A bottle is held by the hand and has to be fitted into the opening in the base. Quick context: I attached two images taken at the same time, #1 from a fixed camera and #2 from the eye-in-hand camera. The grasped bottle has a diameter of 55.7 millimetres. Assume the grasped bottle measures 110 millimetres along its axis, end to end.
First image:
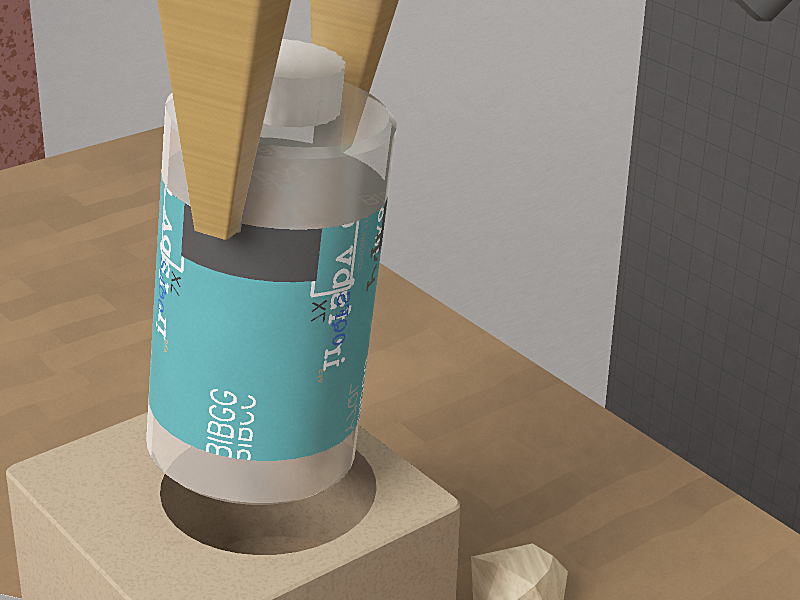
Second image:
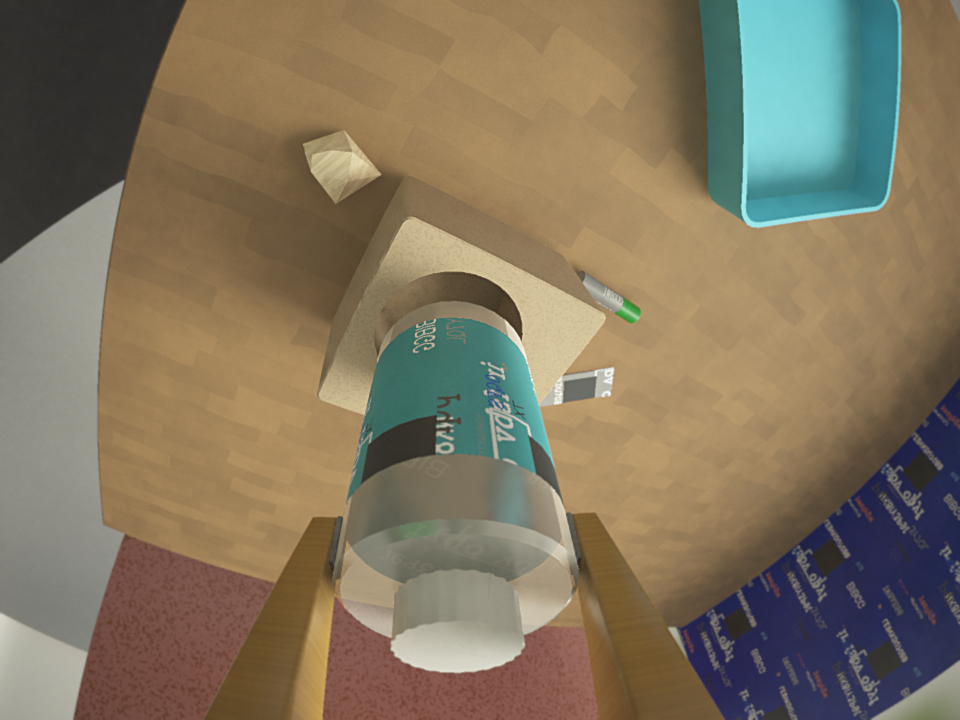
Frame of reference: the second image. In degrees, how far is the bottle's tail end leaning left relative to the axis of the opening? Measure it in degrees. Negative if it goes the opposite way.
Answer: 4

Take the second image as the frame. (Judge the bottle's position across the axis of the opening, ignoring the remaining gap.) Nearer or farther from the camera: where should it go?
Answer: nearer
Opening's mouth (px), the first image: (268, 486)
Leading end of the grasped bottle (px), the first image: (250, 449)
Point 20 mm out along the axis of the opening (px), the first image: (267, 425)
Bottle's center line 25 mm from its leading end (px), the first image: (258, 368)
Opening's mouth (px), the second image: (449, 339)
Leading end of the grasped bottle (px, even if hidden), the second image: (451, 366)
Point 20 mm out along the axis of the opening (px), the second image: (454, 370)
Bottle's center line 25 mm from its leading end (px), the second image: (452, 406)
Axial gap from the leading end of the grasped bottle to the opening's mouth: 10.8 mm
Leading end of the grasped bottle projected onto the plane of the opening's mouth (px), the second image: (449, 349)
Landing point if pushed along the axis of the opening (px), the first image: (252, 481)

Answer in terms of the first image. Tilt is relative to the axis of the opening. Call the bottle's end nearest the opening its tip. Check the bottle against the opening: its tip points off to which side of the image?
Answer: Left
